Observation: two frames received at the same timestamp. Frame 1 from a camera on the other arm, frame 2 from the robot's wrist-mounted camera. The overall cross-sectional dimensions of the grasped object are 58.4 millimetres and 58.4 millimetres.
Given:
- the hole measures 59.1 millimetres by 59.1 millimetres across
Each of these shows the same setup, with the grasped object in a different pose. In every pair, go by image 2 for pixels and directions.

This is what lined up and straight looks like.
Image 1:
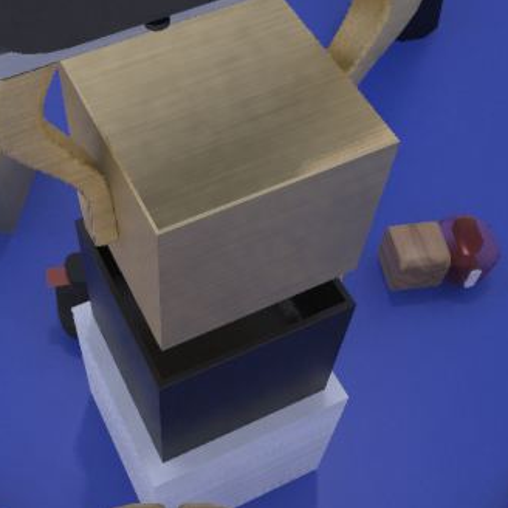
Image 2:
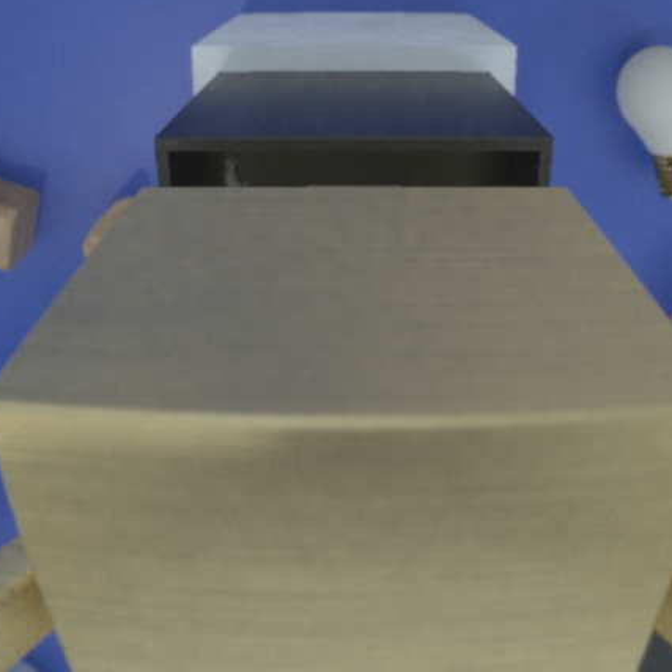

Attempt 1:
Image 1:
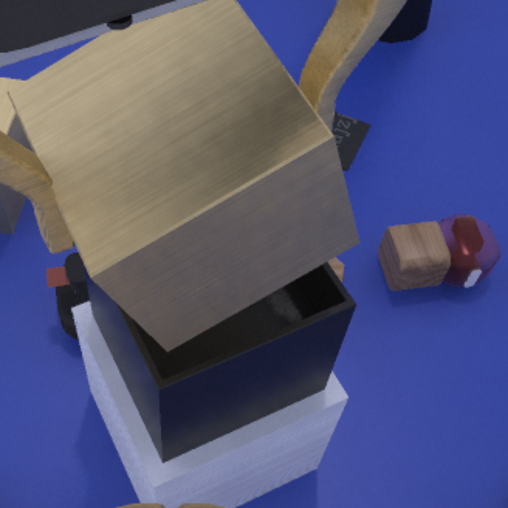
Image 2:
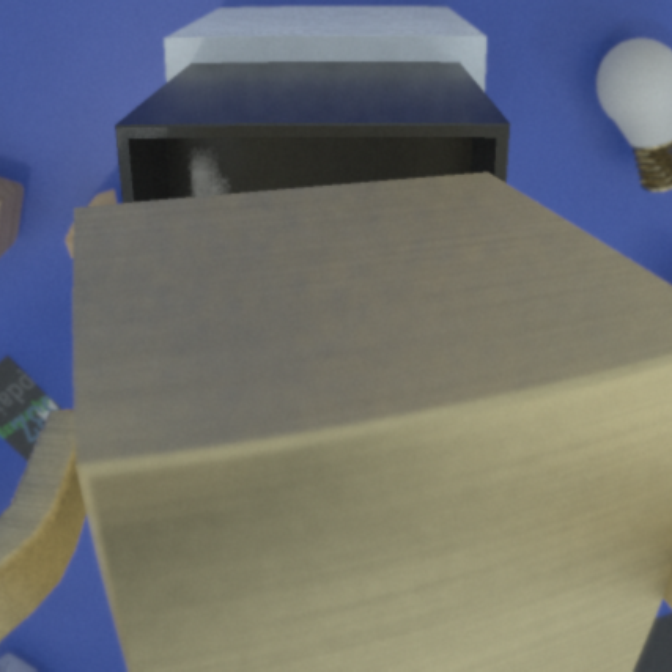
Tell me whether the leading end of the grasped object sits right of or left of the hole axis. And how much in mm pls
left, 1.6 mm
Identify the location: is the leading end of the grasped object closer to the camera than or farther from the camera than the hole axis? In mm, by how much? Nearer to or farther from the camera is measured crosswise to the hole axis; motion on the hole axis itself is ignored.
farther, 1.9 mm
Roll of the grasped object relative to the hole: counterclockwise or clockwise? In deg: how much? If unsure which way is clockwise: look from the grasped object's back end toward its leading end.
clockwise, 1°
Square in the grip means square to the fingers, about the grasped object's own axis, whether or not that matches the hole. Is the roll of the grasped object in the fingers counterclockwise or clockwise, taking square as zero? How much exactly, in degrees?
clockwise, 1°
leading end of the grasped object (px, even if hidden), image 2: (295, 373)
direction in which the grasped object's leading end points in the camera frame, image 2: [-0.33, -0.31, 0.89]

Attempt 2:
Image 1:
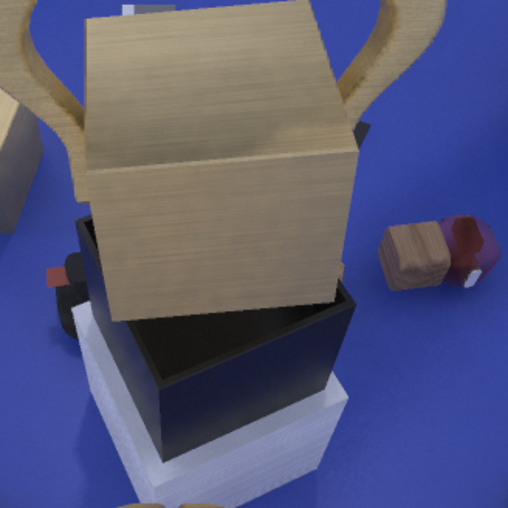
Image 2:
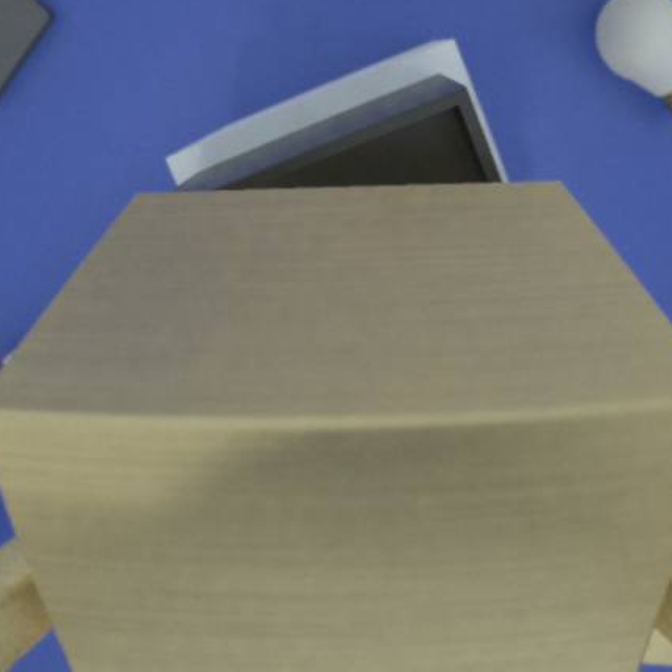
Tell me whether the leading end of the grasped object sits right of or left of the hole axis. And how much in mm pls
right, 0.2 mm
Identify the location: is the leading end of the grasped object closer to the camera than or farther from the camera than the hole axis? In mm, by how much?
0.0 mm
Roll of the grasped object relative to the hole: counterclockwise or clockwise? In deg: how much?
clockwise, 21°
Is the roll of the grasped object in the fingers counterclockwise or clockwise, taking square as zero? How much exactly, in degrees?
counterclockwise, 2°
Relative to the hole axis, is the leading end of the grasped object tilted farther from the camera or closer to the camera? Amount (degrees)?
closer, 8°
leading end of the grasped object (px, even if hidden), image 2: (354, 370)
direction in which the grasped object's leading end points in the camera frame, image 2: [0.00, -0.33, 0.94]

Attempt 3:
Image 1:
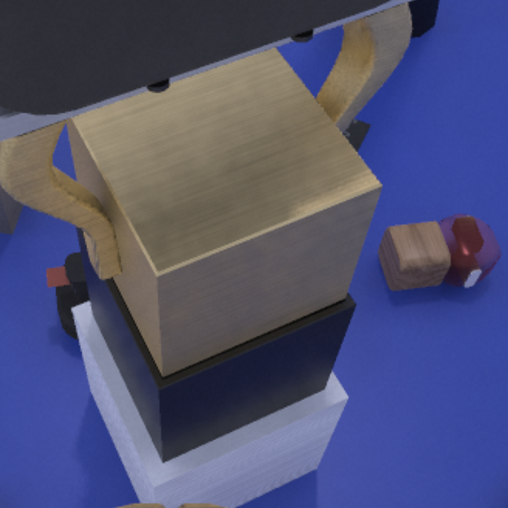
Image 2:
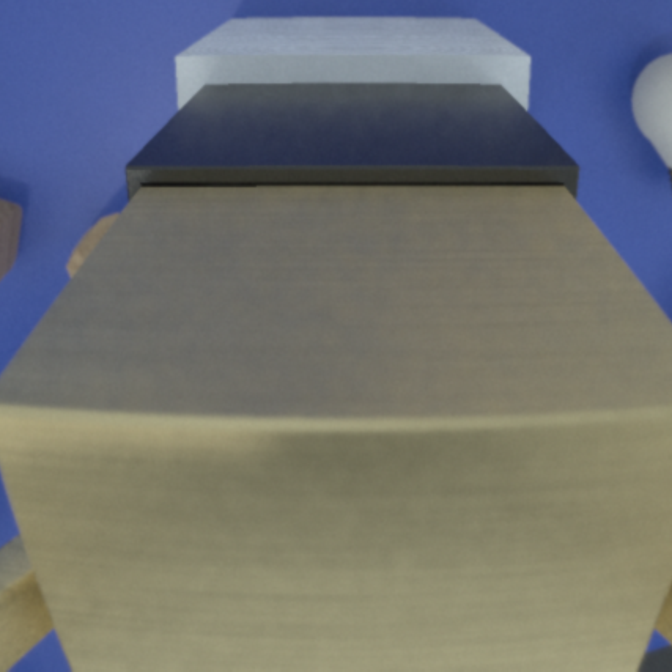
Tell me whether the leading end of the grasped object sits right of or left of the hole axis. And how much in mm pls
right, 0.1 mm
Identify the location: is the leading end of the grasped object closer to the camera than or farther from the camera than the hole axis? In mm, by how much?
0.0 mm
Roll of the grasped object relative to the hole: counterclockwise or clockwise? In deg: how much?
0°
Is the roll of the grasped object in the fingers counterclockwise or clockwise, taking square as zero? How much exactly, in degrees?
0°
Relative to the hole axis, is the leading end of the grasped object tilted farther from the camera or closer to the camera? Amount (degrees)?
0°
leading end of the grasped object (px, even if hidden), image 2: (353, 369)
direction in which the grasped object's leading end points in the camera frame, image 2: [-0.01, -0.33, 0.94]
